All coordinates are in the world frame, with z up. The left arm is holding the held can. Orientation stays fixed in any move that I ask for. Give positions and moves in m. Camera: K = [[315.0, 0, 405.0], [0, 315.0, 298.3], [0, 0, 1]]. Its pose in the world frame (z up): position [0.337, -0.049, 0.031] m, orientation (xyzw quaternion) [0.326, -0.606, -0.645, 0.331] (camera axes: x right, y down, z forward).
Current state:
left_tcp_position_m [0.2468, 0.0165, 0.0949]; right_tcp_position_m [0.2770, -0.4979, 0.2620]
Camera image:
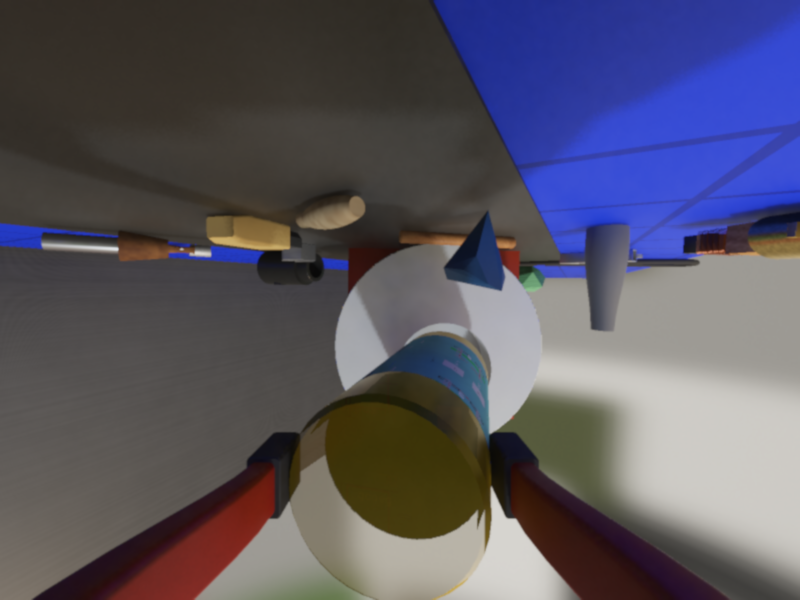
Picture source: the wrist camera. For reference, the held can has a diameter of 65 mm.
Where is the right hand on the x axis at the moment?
0.2770
